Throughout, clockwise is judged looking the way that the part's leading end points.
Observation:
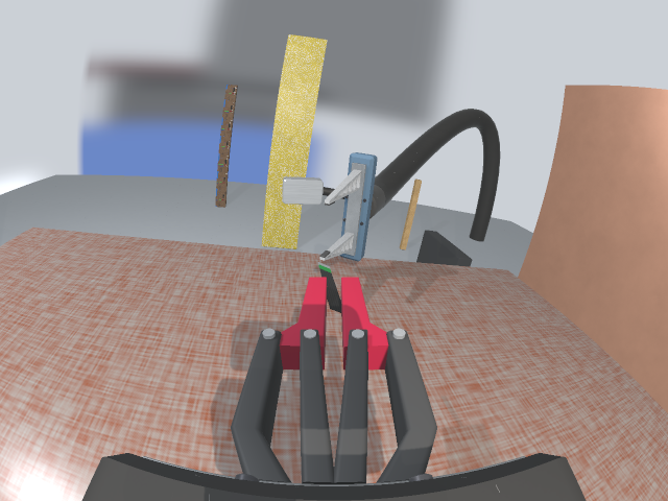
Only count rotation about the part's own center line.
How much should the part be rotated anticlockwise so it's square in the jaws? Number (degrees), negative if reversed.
27

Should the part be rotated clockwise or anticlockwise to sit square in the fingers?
anticlockwise
